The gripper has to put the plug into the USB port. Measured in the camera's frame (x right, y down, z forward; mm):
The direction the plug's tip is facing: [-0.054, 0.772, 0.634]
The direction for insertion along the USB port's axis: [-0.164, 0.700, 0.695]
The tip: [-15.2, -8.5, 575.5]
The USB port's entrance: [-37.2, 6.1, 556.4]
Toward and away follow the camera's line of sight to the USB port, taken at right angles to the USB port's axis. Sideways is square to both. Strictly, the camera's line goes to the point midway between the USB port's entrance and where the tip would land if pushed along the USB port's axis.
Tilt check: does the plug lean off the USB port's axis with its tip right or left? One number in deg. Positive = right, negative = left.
7
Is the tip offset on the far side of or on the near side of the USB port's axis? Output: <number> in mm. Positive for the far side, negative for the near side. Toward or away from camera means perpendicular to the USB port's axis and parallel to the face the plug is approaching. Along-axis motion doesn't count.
25.9
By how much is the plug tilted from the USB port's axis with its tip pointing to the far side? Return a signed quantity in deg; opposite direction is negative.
-5
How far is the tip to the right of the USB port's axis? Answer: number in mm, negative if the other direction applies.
19.7
